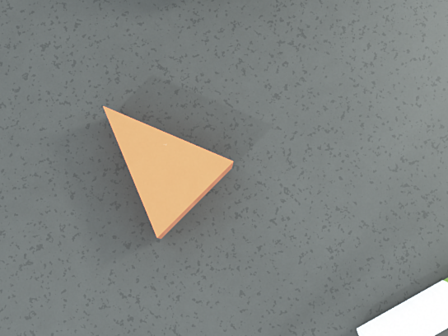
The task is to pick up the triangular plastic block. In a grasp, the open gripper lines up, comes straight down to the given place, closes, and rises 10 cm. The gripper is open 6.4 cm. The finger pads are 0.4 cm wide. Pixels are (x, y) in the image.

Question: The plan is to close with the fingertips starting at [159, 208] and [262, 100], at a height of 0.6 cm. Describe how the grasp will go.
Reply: A finger hits the triangular plastic block on the way in.
